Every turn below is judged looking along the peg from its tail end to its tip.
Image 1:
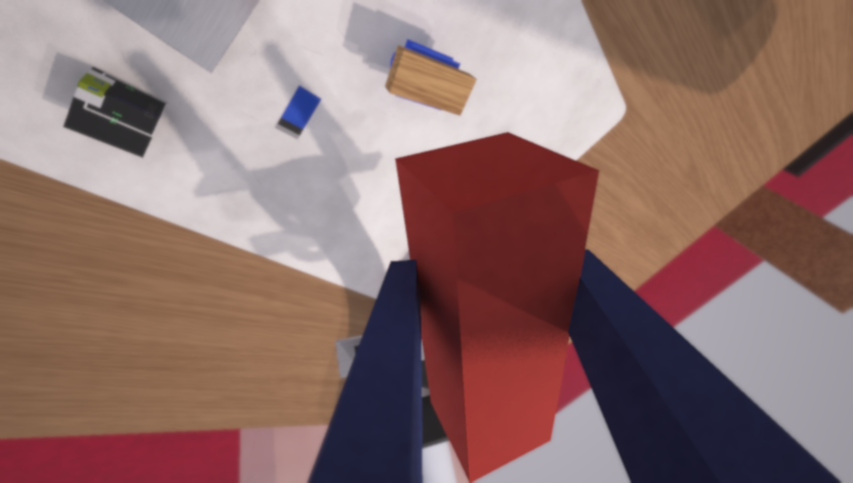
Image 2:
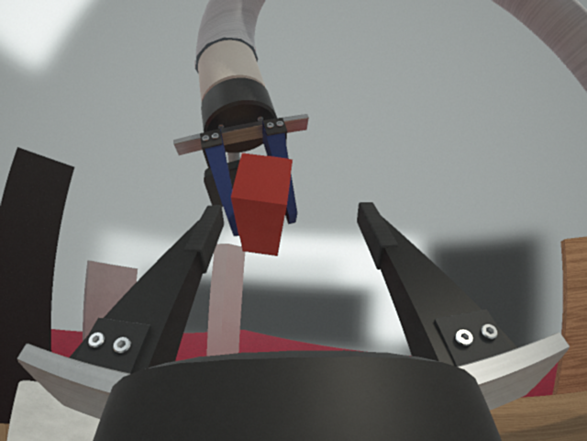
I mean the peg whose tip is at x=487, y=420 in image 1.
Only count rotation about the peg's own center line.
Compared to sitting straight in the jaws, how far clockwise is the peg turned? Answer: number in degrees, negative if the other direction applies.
-21.8
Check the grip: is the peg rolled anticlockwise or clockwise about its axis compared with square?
anticlockwise
